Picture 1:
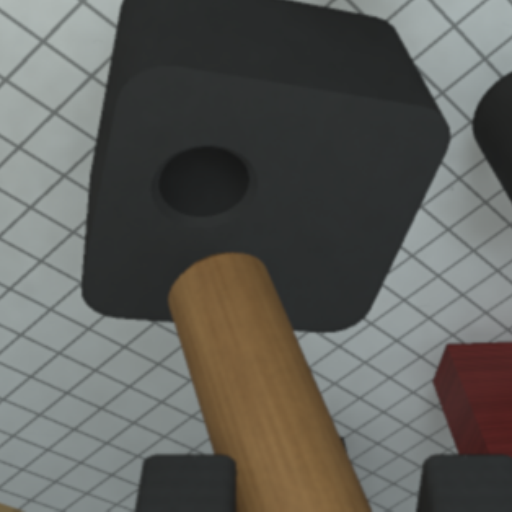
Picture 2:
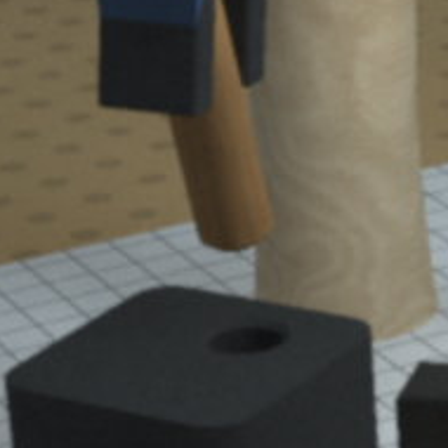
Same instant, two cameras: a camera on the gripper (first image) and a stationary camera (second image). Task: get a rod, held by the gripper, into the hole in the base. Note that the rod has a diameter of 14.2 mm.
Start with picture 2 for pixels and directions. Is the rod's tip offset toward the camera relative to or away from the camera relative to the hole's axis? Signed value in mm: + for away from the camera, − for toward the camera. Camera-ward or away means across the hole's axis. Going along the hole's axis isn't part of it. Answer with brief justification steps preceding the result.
Picture 2: tip at (238, 237), hole at (245, 336)
Picture 1: tip at (214, 278), hole at (205, 188)
Let g be the gap along the axis, d the offset away from picture 2's camera, and s the offset to the right in picture 2
s ≈ 0.1 mm
In picture 2 it looks 18.4 mm out along the axis: 0.92 g + 0.39 d = 18.4
In picture 1 it looks 0.0 mm across the axis (right is positive): -0.95 d - 0.31 s = 0.0
Solving: g = 20.0 mm, d = 0.0 mm
Answer: 0.0
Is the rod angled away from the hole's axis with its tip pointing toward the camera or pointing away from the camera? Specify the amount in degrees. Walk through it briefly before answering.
If it were straight, the rod would be seen about 69° from end-on
It's seen about 60° from end-on
Its rear end leans 69 - 60 = 9° toward the camera, so its tip points away from the camera
Answer: away, 9°
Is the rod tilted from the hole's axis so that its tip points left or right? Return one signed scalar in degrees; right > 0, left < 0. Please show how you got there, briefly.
Tip at (238, 237)
20 mm back along its center line: (215, 145)
If it were straight, that would be at (230, 136)
The difference has a component of 15.3 px left
At about 5.5 px/mm, that's 15.3 / 5.5 = 2.8 mm
Its rear end leans asin(2.8 / 20) = 8° that way, so its tip points right
Answer: 8
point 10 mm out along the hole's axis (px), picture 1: (209, 230)
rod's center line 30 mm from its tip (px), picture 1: (288, 478)
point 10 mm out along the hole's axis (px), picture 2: (241, 287)
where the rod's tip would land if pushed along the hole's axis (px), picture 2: (245, 336)
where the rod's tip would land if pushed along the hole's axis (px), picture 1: (205, 187)
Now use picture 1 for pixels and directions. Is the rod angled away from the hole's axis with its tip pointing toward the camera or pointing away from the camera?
toward
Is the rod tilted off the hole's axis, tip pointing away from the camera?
no
